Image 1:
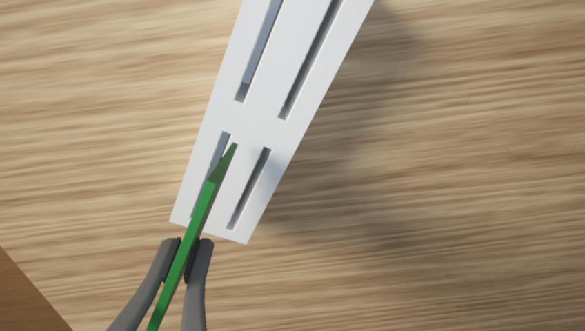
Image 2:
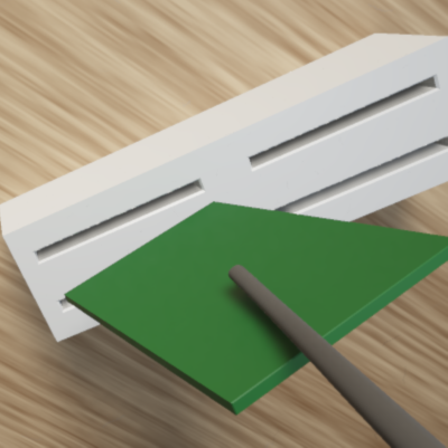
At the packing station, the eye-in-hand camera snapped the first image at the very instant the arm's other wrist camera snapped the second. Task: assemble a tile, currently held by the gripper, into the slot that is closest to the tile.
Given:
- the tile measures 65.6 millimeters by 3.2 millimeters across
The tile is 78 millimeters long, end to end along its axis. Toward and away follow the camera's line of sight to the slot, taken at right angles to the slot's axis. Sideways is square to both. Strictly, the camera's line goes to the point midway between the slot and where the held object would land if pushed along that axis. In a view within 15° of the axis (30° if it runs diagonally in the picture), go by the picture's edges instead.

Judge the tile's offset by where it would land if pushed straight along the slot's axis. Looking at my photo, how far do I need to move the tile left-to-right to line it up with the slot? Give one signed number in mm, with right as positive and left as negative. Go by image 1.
-5 mm
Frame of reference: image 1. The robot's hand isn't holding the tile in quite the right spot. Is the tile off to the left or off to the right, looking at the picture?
It's off to the right.
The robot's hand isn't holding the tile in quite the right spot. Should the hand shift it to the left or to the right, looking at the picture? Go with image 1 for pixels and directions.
It should shift it to the left.
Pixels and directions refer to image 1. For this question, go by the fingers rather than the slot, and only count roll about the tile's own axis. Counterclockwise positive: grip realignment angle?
+22.9°
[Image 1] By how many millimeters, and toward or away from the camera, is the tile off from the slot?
2 mm toward the camera.
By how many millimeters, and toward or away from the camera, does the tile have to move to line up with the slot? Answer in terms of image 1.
2 mm away from the camera.
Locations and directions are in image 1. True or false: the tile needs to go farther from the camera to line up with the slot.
True
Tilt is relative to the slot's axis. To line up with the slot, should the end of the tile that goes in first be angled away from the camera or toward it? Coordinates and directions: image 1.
toward
